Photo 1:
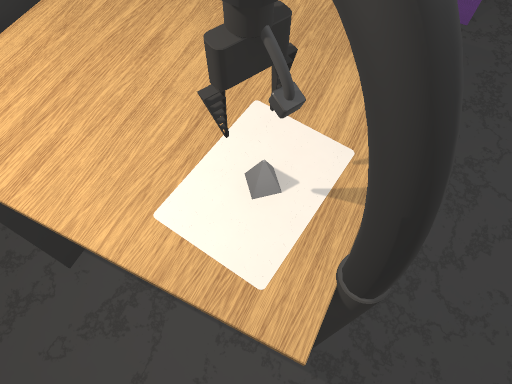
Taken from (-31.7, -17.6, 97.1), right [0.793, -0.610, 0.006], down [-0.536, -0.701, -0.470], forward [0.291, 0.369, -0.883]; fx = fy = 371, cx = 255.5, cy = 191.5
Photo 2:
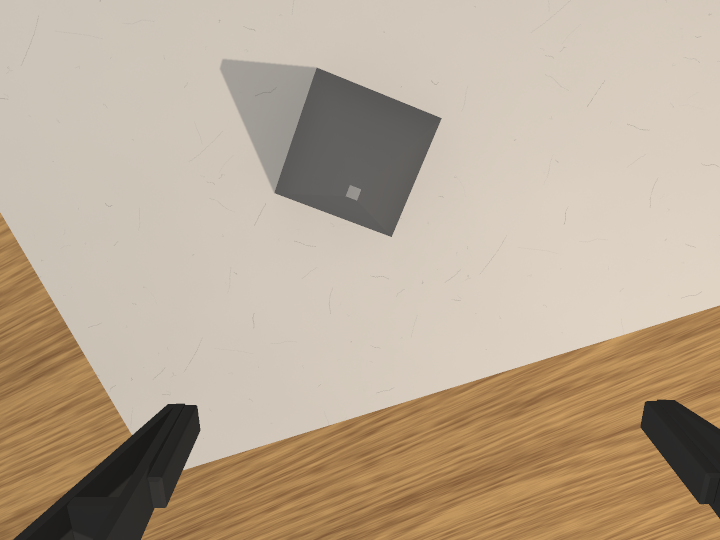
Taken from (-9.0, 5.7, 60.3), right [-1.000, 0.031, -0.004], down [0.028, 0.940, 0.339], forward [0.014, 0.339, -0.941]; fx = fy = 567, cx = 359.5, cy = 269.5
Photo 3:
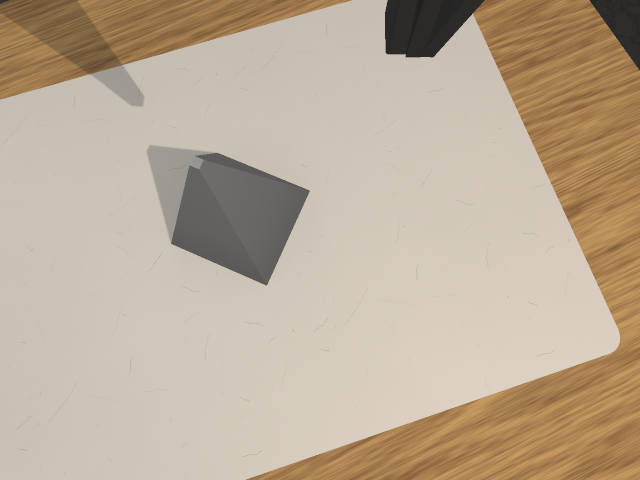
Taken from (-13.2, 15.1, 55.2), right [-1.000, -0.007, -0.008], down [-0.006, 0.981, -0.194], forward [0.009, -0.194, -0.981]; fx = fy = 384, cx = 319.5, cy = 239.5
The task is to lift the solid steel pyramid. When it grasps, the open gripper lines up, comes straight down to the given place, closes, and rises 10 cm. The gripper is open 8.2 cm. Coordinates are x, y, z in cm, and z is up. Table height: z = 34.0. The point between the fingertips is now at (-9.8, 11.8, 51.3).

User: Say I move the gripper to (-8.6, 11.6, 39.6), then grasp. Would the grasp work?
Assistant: No

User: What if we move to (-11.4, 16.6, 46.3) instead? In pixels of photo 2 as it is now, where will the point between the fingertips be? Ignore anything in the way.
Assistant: (456, 453)

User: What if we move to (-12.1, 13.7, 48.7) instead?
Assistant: (505, 418)

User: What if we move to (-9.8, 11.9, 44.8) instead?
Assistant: (398, 288)

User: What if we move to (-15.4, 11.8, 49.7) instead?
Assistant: (677, 364)

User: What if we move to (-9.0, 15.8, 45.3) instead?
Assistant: (373, 413)

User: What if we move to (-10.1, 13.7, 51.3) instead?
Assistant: (432, 496)

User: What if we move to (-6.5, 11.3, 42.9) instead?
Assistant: (292, 253)
